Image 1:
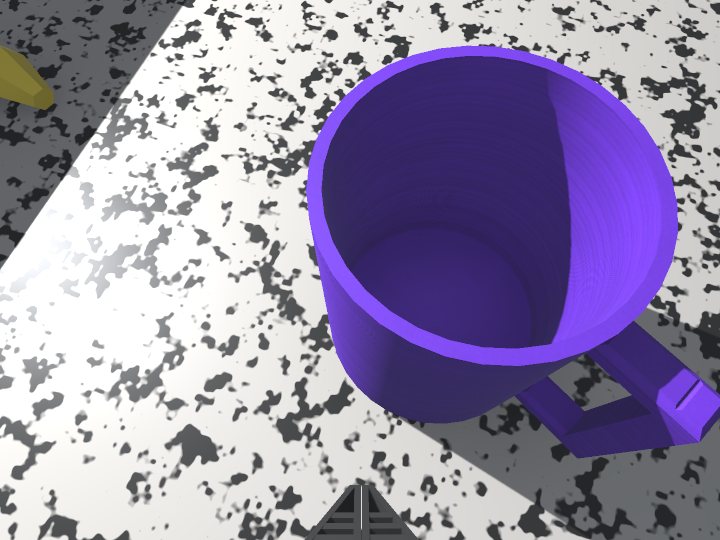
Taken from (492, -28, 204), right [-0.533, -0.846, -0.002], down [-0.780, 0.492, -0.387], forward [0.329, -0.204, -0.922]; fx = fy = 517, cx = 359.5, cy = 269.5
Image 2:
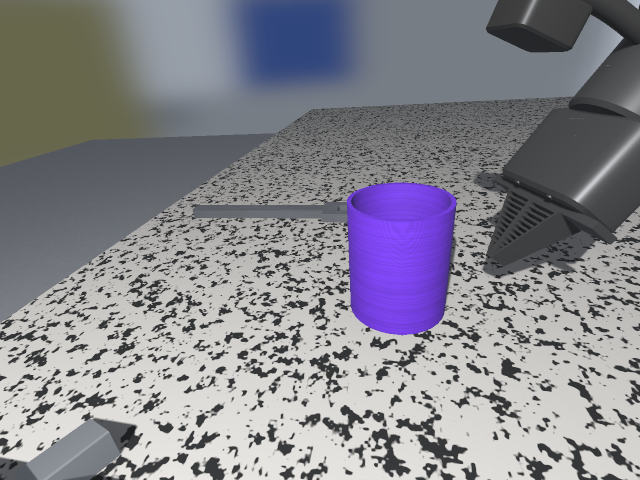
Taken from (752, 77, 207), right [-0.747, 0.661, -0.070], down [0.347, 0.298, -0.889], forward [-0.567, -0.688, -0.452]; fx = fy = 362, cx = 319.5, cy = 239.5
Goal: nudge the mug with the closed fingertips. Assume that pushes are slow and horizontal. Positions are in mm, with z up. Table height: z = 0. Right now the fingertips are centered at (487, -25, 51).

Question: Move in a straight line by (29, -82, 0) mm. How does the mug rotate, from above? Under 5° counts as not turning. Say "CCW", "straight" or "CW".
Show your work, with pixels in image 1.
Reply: The push goes from (361, 511) to (529, 274).
In image 1, it goes mostly up.
The center of mass is at (463, 290). Projected to the push's height, it's at (467, 281).
The push's line passes right of the center of mass.
Pushing up, right of the center of mass, turns it counterclockwise.
Answer: CCW

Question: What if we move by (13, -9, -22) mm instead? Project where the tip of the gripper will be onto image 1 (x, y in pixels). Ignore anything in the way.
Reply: (362, 452)
